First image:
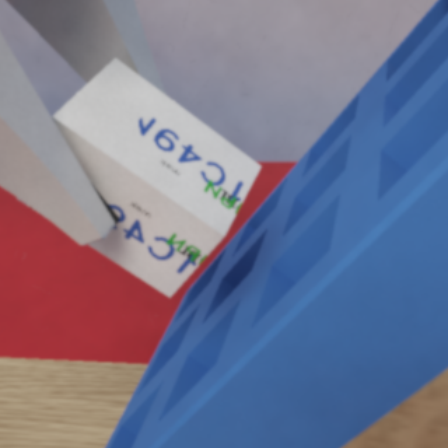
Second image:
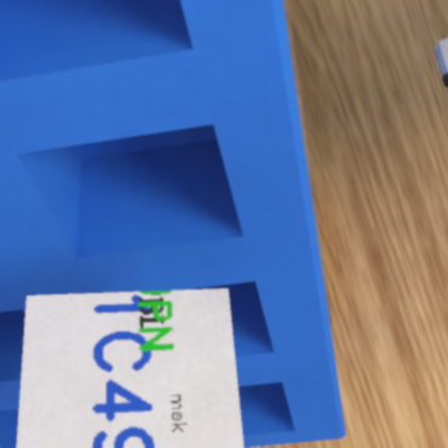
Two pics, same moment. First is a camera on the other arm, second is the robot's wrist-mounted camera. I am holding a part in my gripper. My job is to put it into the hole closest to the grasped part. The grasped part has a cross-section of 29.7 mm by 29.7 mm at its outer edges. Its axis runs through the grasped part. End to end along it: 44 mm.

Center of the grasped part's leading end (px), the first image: (215, 231)
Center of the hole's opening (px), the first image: (297, 258)
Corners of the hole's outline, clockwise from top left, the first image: (340, 192), (329, 249), (250, 329), (272, 265)
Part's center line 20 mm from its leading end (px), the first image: (150, 186)
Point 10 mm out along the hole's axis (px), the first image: (266, 235)
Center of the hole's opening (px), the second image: (137, 197)
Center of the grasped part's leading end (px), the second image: (131, 337)
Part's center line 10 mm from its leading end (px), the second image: (132, 397)
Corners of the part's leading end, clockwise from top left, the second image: (26, 295), (228, 288), (218, 373), (48, 379)
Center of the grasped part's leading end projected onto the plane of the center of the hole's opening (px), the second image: (132, 233)
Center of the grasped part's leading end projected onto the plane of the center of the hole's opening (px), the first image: (276, 276)
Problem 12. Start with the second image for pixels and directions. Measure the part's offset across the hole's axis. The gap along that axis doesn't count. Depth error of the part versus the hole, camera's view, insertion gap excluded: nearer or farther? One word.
farther
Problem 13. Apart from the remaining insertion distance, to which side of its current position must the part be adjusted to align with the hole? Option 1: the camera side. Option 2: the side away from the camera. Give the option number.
1
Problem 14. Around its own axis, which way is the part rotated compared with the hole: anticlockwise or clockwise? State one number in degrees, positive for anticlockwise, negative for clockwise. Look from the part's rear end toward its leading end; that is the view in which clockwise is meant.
-12.2
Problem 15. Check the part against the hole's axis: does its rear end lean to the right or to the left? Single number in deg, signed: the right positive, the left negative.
1.6
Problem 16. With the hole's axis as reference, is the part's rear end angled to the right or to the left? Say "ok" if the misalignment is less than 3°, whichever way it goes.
ok
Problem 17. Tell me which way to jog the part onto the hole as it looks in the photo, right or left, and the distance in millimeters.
Right, 0.8 millimeters
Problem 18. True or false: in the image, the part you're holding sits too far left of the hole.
True
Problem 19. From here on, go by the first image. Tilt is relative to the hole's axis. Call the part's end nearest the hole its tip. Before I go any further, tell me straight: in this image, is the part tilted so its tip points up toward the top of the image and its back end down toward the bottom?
Yes
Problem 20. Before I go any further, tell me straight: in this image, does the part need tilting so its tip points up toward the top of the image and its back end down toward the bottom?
No
